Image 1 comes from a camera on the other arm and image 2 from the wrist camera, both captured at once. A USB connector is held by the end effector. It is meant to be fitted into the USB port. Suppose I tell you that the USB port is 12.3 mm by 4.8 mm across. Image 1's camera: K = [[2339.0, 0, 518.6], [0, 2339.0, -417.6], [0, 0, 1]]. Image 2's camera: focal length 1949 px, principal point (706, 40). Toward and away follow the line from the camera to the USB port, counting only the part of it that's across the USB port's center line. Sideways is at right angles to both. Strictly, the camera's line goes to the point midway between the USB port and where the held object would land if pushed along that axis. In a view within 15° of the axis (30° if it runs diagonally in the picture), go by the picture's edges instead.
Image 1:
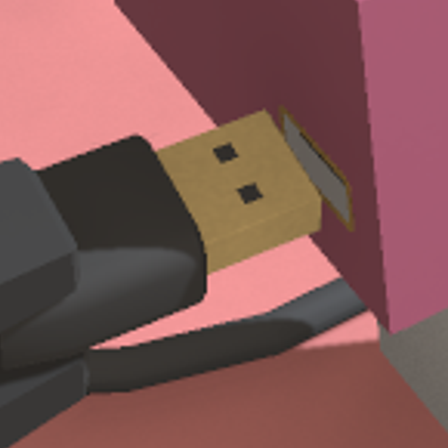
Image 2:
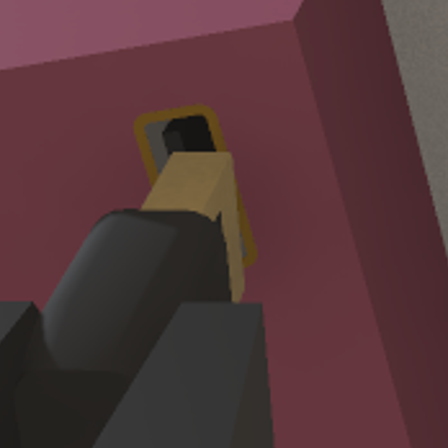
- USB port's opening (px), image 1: (316, 167)
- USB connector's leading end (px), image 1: (294, 167)
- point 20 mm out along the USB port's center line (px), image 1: (114, 255)
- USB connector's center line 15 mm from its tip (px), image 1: (142, 227)
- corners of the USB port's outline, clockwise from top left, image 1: (282, 111), (346, 183), (350, 225), (287, 152)
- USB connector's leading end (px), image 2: (209, 220)
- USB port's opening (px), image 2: (196, 191)
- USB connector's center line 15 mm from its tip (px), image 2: (157, 327)
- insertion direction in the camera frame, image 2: [-0.01, -0.37, 0.93]
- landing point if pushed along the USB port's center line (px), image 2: (213, 213)
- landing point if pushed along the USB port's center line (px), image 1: (306, 162)

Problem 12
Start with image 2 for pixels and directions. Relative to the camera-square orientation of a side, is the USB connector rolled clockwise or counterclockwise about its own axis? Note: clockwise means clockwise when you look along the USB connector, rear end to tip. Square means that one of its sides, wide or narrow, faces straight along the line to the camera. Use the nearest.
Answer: counterclockwise

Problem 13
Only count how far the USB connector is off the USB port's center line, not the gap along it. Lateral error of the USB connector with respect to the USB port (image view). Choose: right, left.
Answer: Right

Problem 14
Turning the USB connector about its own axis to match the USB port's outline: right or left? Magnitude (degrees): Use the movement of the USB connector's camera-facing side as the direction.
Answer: 11 degrees left

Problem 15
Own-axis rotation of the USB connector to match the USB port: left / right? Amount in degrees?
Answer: 11 degrees left

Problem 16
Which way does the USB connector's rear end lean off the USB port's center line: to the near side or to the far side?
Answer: far side

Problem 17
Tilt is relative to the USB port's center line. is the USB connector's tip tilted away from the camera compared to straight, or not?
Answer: no

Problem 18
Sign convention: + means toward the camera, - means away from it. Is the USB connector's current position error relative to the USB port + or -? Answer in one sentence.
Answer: The error is -.

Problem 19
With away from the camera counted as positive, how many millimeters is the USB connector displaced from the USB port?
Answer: 1 mm
